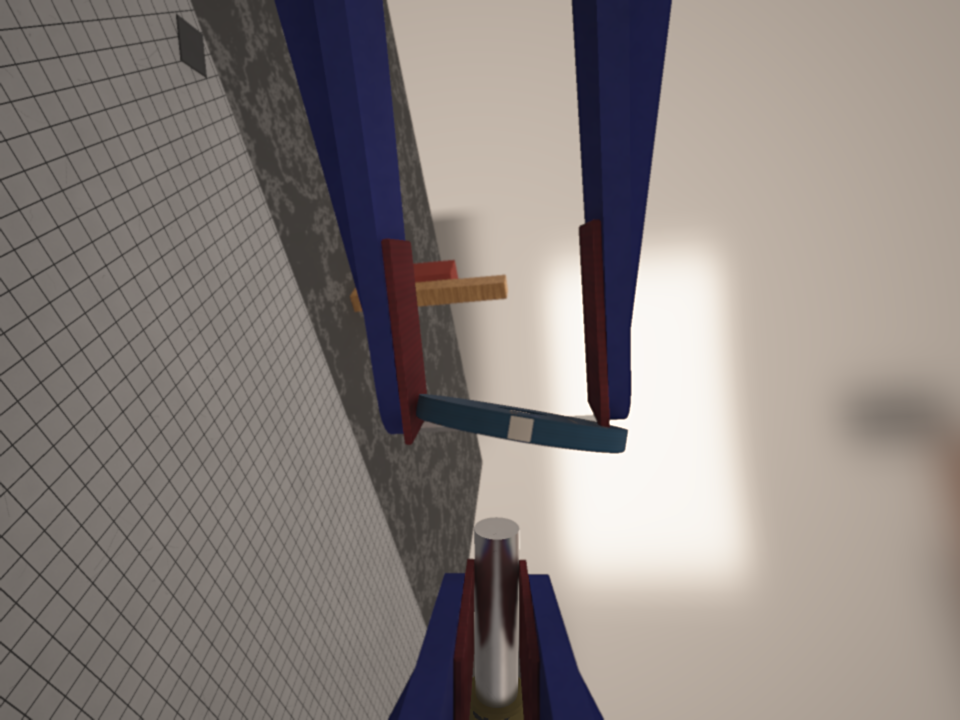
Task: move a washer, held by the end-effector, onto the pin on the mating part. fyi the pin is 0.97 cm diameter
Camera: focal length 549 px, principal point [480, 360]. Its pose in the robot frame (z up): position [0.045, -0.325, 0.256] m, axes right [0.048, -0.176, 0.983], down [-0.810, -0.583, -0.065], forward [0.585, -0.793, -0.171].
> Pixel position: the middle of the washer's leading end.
[518, 432]
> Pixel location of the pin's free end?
[496, 527]
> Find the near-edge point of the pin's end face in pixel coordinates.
[496, 539]
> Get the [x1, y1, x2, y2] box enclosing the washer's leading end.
[415, 414, 624, 454]
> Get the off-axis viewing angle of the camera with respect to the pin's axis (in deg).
62°
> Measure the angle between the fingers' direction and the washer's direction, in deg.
20°
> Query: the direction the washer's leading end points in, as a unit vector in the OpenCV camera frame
[-0.16, 0.99, -0.04]
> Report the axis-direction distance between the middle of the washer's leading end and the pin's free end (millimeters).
21.8 mm
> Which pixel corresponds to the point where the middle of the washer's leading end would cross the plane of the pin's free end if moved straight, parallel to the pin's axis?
[517, 530]
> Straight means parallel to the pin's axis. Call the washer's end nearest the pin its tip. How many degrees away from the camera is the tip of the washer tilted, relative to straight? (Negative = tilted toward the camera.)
-14°
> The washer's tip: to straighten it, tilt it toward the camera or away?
Away, by 14°.
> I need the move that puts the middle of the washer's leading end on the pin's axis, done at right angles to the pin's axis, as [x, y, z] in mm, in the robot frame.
[0.8, -0.1, -4.6]
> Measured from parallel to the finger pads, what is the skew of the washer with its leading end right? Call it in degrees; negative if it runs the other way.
-13
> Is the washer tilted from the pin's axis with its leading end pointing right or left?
left
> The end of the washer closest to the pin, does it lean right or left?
It leans left.
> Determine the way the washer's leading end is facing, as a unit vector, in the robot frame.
[-0.83, -0.51, -0.22]
